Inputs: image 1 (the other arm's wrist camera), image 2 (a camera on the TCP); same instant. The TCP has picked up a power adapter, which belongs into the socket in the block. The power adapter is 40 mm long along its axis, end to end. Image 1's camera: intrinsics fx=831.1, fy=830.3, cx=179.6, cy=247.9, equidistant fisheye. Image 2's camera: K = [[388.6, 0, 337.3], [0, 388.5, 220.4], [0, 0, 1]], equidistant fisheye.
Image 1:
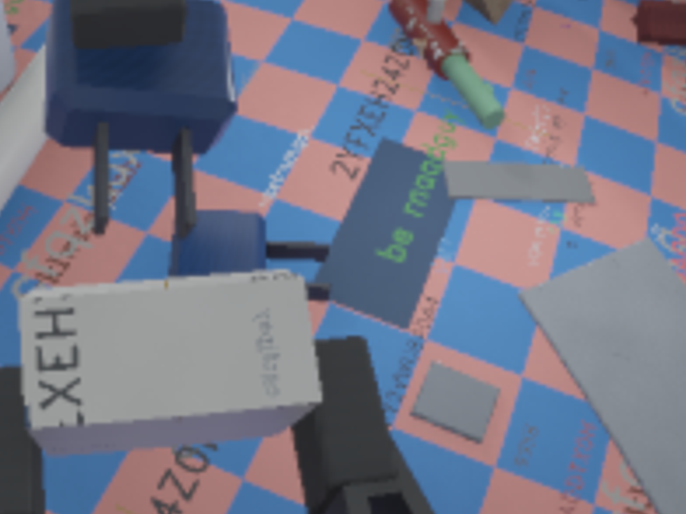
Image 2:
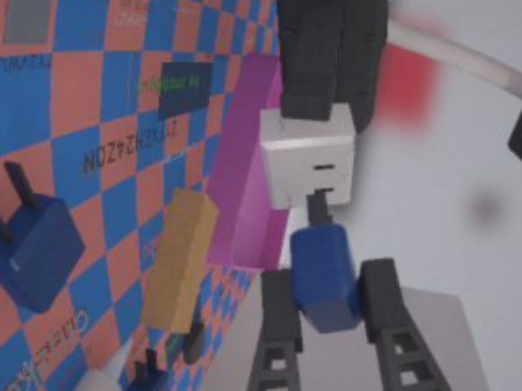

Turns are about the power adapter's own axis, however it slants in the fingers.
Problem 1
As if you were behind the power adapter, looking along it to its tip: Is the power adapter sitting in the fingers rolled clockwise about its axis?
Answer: No

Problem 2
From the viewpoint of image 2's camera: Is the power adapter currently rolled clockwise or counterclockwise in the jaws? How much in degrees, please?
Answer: 11° counterclockwise

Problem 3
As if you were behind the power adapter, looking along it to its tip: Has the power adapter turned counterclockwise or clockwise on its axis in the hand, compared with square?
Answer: Counterclockwise
